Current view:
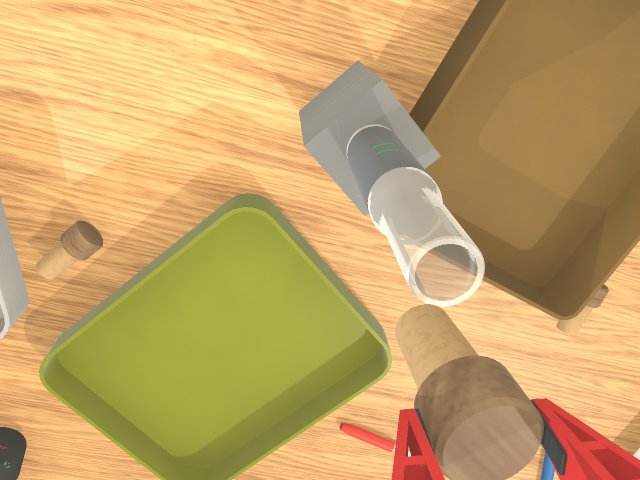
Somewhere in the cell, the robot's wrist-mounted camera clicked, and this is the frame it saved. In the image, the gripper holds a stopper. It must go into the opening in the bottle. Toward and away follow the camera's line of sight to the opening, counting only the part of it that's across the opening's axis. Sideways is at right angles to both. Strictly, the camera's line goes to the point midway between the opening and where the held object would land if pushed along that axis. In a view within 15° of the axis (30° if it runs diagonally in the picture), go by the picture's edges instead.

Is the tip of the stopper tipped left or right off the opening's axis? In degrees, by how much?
left, 5 degrees
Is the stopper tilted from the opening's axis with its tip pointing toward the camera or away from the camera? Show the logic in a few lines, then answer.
If it were straight, the stopper would be seen about 35° from end-on
It's seen about 39° from end-on
Its back end leans 39 - 35 = 4° away from the camera, so its tip points toward the camera
Answer: toward
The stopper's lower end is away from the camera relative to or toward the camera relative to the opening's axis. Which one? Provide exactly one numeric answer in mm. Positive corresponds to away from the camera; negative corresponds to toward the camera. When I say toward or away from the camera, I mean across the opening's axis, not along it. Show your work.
Tip at (422,328), opening at (446,273)
Gap along the axis ≈ 7.1 mm
Pushed straight in, it lands at (415,312)
Its miss has a component of 22.4 px away from the camera
Scale that way ≈ 3.64 px/mm
Offset = 22.4 / 3.64 = 6.2 mm
Answer: 6.2
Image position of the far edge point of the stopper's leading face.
(432,348)
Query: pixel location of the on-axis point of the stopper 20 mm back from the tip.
(455,384)
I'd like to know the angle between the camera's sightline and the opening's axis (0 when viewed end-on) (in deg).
31 degrees
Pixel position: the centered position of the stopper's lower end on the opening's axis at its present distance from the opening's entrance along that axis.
(454,287)
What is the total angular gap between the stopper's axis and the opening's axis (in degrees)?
6 degrees
